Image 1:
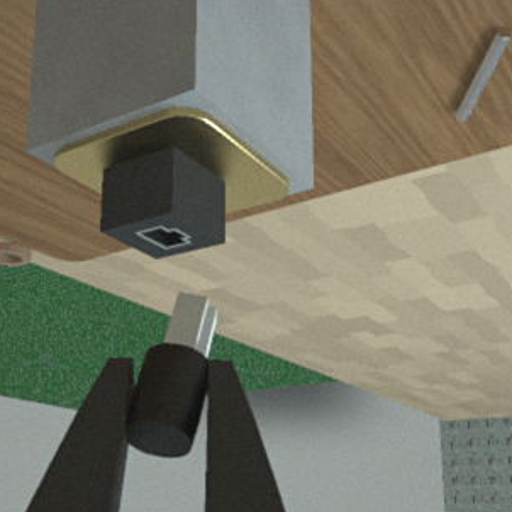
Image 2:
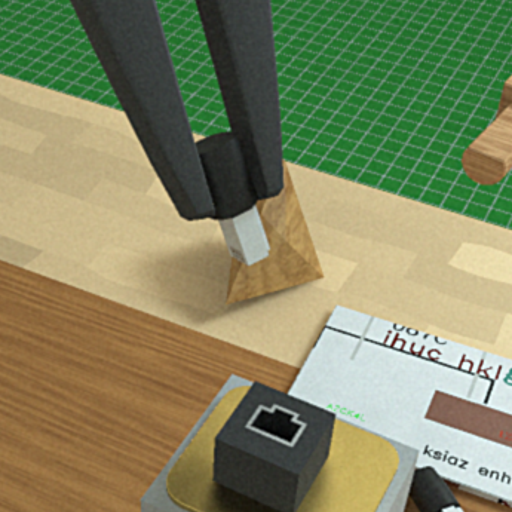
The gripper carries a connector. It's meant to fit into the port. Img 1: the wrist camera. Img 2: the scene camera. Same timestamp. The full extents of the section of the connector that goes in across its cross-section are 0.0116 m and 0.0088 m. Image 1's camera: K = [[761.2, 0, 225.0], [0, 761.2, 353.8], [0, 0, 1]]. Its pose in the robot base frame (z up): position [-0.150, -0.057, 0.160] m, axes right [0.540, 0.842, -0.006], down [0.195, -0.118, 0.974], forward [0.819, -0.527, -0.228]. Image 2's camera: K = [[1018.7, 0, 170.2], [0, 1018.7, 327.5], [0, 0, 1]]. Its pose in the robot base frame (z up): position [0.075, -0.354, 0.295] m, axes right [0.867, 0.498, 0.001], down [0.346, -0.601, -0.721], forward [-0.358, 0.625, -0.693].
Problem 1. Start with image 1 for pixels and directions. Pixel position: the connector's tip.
[192, 310]
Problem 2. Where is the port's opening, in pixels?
[163, 237]
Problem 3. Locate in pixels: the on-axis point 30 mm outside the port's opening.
[160, 341]
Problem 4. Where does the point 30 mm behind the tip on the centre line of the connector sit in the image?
[162, 420]
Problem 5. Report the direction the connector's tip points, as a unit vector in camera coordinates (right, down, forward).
[0.18, -0.78, 0.60]
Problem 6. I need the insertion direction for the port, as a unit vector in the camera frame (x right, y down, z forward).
[0.01, -0.97, 0.23]
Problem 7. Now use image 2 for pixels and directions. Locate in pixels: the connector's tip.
[249, 256]
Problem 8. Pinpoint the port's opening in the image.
[276, 425]
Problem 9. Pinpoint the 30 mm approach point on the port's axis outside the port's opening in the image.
[284, 349]
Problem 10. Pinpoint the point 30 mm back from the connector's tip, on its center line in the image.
[215, 158]
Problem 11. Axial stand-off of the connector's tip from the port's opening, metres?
0.0313 m
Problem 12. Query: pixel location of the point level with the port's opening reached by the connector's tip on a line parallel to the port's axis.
[244, 336]
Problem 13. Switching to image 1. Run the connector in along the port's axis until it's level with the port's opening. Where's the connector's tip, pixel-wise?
[194, 182]
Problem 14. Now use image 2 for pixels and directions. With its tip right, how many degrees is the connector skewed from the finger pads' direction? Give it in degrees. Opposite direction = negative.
10
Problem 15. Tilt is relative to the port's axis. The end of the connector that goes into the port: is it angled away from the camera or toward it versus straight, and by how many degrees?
Toward the camera, 15°
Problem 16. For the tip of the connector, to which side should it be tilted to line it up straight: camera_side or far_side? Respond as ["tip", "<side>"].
["tip", "far_side"]
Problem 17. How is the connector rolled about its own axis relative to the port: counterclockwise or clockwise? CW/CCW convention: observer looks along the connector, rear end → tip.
clockwise
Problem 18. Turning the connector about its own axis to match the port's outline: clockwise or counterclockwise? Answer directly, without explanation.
counterclockwise
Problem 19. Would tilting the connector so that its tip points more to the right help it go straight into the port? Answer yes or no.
no
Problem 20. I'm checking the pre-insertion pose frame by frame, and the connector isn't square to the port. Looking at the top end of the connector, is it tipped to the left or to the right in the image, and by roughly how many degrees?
To the left, about 22°
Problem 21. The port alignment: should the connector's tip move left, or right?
right
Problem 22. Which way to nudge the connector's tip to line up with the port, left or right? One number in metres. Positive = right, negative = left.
0.0114
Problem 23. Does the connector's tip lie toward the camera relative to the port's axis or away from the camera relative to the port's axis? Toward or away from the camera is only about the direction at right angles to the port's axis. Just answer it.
away
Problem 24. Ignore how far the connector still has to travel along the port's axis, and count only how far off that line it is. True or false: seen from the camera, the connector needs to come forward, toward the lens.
True
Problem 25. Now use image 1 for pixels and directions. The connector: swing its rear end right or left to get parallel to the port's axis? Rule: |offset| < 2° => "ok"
right
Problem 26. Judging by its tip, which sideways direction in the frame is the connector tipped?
Right
